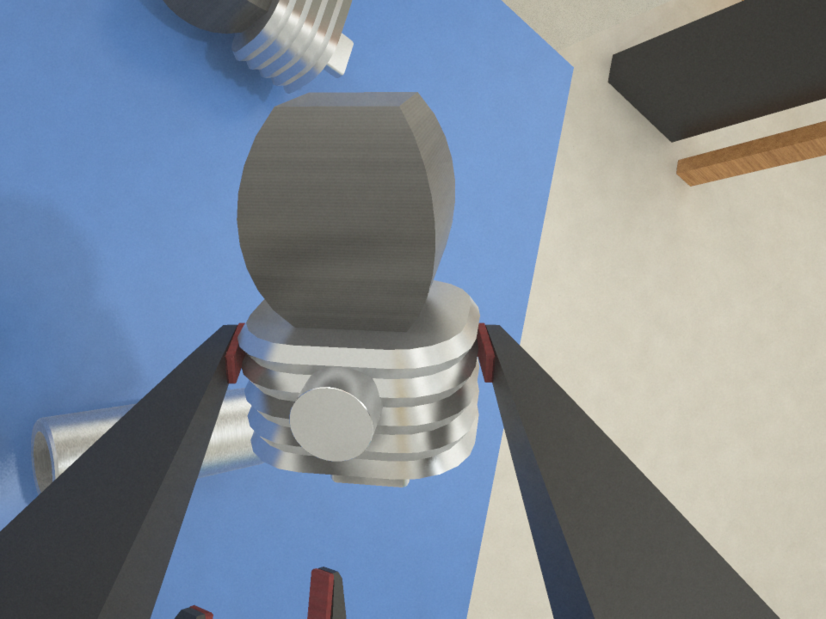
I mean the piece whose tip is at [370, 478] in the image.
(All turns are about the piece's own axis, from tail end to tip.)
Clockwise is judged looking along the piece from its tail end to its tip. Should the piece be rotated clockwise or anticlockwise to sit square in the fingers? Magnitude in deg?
11° anticlockwise
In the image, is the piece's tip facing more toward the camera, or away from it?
away
